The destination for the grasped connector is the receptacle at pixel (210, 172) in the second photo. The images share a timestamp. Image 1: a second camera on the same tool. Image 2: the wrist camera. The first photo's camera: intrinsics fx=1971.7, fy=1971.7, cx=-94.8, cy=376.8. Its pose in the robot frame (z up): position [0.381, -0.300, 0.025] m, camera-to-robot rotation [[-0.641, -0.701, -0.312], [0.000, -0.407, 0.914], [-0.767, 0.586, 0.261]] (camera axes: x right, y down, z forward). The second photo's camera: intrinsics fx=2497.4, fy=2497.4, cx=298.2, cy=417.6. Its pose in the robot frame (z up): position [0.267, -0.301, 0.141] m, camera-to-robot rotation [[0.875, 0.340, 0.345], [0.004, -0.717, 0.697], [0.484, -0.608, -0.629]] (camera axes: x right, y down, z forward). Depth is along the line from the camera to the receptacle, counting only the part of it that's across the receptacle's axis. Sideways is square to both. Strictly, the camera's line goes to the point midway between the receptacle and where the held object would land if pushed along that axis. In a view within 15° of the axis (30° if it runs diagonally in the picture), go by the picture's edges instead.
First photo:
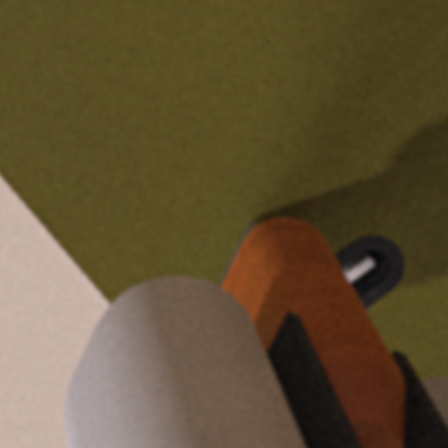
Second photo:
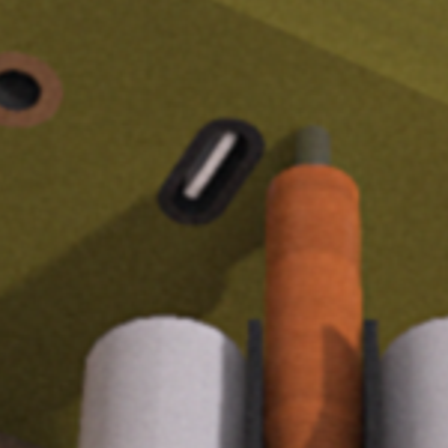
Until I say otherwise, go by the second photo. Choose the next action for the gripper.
Turn the grasped connector 29° clockwise, as seen from its tail end. Move the grasped connector 0.0074 m left and 0.0008 m away from the camera. Then slide it straight in.
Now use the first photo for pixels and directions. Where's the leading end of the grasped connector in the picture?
x=245, y=265
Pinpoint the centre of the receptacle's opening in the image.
x=337, y=291
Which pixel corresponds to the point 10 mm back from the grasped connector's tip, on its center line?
x=267, y=315
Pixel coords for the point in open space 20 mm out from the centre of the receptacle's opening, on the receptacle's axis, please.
x=398, y=402
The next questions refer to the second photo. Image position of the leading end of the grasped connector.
x=312, y=168
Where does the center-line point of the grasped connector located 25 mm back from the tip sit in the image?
x=312, y=414
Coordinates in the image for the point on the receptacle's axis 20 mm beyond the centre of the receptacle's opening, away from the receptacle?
x=202, y=365
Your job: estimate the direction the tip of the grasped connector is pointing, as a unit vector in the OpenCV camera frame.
[0.00, -0.72, 0.70]
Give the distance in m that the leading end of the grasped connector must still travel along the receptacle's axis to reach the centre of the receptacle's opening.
0.0002 m
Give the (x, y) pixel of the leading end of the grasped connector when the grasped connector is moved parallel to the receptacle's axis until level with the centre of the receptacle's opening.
x=312, y=166
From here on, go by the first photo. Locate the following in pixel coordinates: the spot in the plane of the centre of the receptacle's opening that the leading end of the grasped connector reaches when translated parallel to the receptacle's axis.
x=244, y=264
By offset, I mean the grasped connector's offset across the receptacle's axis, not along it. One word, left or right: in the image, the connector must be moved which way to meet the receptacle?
right
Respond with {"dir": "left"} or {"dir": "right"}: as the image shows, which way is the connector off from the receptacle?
{"dir": "left"}
